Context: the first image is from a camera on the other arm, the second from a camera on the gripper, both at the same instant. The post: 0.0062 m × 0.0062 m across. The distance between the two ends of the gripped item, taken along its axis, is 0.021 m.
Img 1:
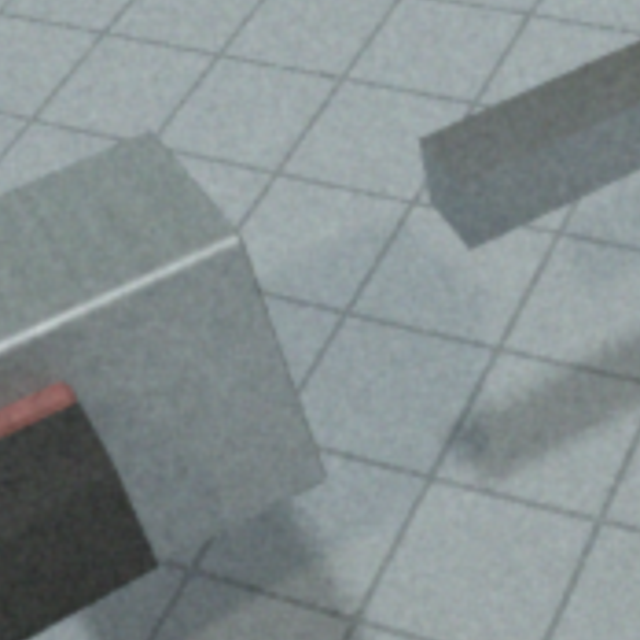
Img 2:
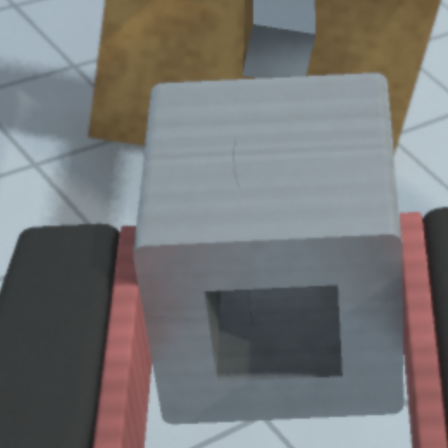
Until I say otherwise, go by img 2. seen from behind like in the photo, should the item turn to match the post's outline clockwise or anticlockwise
clockwise

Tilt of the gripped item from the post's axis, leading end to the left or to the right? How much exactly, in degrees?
0 deg

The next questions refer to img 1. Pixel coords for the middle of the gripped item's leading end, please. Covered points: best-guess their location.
(236, 300)

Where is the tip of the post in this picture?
(443, 194)

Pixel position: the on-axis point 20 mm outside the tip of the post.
(188, 312)

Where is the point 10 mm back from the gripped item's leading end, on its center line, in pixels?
(106, 361)

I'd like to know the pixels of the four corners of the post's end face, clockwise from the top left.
(418, 138), (459, 186), (469, 251), (429, 202)

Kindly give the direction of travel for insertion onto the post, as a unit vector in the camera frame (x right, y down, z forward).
[0.83, -0.39, 0.39]

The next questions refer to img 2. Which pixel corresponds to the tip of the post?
(278, 55)

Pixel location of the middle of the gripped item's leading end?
(276, 168)

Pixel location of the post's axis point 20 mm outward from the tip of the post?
(278, 184)

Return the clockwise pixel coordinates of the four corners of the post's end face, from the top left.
(253, 24), (315, 34), (303, 84), (242, 75)

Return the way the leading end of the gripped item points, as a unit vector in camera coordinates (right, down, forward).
[-0.02, -0.67, 0.74]

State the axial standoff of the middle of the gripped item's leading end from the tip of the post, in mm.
16.5

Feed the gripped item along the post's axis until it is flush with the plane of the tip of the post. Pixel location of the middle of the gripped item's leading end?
(276, 62)

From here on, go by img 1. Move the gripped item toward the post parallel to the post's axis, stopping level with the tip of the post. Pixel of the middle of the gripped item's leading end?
(445, 204)

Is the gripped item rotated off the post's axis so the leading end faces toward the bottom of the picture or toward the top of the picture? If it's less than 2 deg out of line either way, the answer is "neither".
neither
